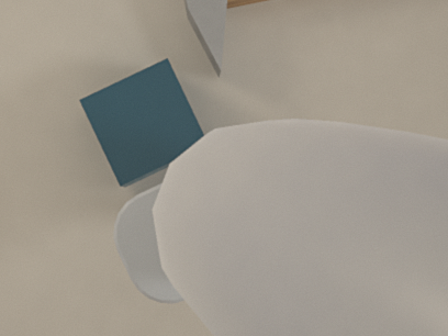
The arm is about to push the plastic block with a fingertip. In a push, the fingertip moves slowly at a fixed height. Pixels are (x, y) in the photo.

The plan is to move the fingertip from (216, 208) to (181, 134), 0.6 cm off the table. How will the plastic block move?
It slides, and turns counterclockwise by about 15° (seen from above).
